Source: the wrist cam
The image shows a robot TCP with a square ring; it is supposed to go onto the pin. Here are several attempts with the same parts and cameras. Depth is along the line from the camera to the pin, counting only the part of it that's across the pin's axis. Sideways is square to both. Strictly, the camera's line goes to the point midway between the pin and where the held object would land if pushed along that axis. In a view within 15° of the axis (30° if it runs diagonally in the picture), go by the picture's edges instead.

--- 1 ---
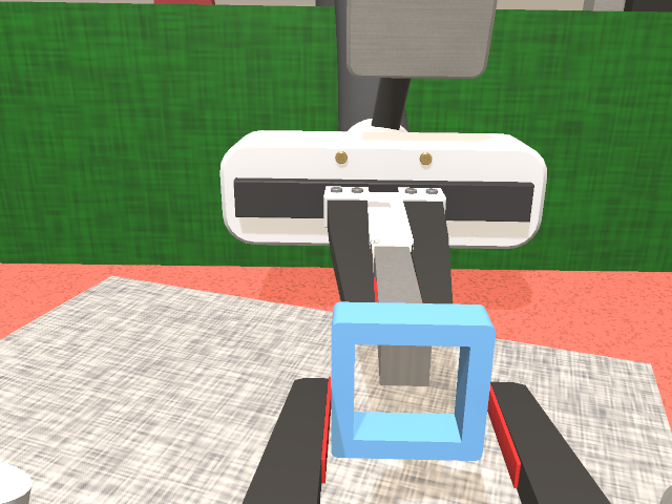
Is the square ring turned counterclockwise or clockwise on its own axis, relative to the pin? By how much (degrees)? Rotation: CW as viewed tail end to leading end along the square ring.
0 deg
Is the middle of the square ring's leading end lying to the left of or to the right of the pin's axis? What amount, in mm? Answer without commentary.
0.0 mm
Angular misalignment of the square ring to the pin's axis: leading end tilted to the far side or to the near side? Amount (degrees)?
0 deg
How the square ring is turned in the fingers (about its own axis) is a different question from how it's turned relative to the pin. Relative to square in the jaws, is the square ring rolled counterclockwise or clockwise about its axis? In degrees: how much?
0 deg
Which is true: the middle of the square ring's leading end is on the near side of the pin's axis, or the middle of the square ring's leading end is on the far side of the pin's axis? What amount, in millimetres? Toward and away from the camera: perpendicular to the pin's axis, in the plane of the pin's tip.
0.0 mm
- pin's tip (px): (405, 364)

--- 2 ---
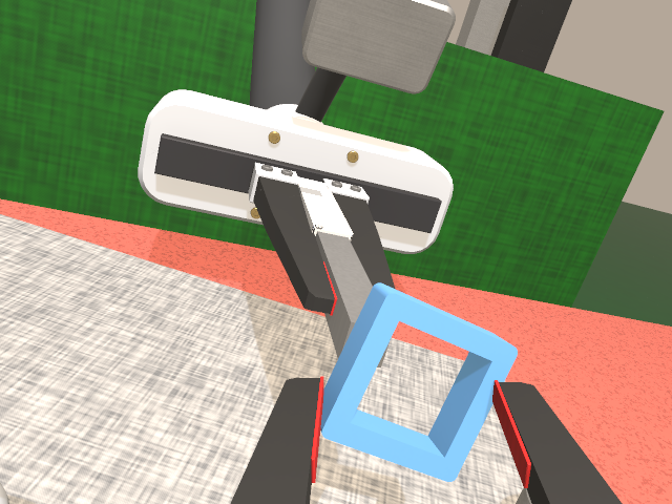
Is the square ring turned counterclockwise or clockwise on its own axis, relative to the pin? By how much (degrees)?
clockwise, 13 deg
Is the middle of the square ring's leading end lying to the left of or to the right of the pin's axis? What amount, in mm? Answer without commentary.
right, 5.5 mm
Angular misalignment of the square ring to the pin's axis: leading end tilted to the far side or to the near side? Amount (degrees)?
far side, 11 deg
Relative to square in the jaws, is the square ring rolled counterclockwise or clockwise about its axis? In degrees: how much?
clockwise, 25 deg
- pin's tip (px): (366, 345)

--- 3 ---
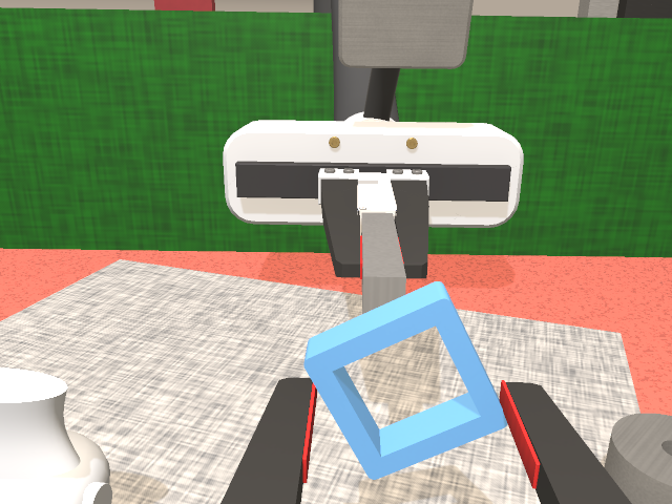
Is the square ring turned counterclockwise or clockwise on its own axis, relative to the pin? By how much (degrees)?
counterclockwise, 27 deg
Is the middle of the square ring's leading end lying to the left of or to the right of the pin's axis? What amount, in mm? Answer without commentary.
right, 2.3 mm
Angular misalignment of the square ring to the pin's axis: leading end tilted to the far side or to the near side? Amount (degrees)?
far side, 1 deg
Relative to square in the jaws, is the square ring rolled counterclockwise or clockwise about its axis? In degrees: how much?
counterclockwise, 27 deg
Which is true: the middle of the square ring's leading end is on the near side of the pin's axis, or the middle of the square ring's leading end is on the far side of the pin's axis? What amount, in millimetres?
far side, 5.7 mm
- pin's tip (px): (384, 296)

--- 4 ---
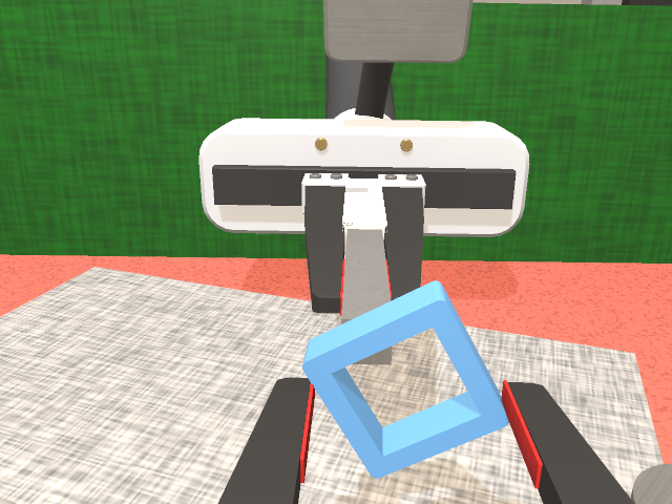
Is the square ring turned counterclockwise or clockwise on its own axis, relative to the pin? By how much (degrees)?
counterclockwise, 29 deg
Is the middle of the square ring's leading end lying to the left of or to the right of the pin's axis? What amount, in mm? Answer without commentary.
right, 7.1 mm
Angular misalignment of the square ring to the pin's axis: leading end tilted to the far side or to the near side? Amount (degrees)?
0 deg
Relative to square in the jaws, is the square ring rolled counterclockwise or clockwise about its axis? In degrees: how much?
counterclockwise, 29 deg
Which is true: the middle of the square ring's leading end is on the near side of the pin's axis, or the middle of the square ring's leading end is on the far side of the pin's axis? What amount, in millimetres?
far side, 6.3 mm
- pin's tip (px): (366, 342)

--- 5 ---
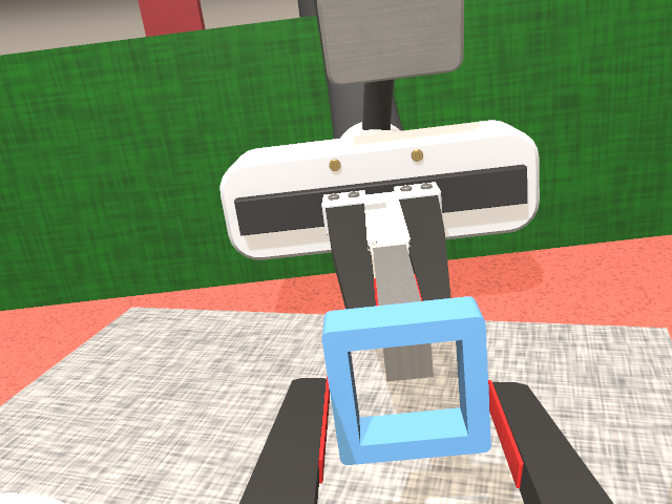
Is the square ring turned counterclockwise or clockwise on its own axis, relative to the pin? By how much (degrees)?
0 deg
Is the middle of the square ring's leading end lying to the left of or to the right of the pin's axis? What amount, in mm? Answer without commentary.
left, 0.9 mm
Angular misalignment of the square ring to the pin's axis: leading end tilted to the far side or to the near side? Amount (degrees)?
0 deg
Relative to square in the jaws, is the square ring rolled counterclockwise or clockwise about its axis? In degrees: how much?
counterclockwise, 8 deg
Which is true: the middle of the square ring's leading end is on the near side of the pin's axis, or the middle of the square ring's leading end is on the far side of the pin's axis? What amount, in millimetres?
near side, 1.6 mm
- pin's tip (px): (408, 358)

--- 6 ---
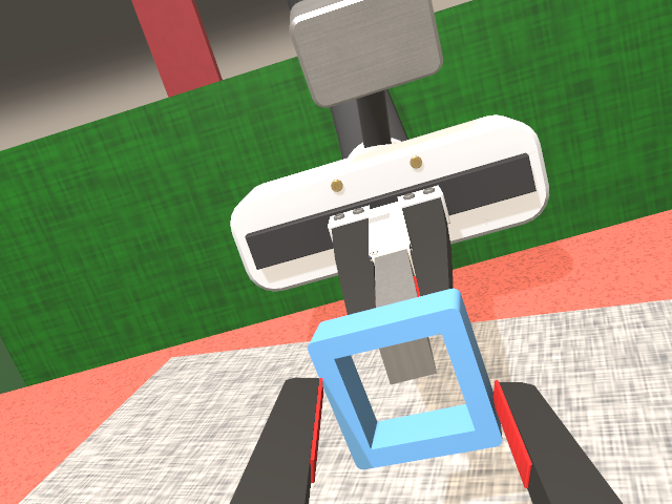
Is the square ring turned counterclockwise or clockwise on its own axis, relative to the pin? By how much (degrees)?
counterclockwise, 3 deg
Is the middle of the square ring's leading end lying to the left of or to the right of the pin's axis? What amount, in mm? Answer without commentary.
0.0 mm
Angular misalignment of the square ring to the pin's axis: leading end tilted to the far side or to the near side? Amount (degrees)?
near side, 1 deg
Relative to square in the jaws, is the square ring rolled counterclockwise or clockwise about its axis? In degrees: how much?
counterclockwise, 21 deg
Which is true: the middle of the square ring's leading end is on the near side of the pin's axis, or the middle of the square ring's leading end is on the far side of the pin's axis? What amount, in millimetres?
0.0 mm
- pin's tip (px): (407, 358)

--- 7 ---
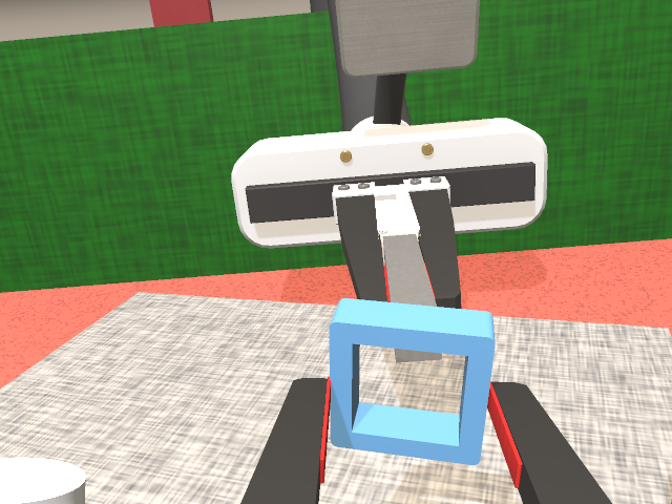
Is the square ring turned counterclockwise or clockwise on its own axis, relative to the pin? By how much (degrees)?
clockwise, 6 deg
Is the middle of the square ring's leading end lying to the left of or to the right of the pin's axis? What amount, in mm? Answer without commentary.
left, 2.4 mm
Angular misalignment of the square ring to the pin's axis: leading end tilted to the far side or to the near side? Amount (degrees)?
near side, 3 deg
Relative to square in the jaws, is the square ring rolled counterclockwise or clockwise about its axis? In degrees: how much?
0 deg
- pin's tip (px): (417, 340)

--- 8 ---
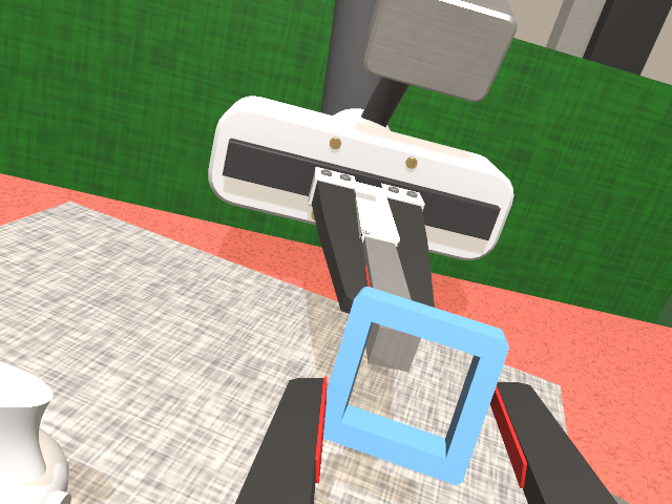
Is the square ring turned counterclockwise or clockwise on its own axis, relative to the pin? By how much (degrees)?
0 deg
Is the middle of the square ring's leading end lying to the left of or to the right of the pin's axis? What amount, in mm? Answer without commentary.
right, 2.4 mm
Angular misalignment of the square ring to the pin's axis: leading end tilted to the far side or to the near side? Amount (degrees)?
far side, 17 deg
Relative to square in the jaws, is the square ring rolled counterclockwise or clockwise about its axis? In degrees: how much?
clockwise, 15 deg
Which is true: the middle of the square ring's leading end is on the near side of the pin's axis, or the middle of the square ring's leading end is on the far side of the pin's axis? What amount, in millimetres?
near side, 4.8 mm
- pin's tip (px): (394, 349)
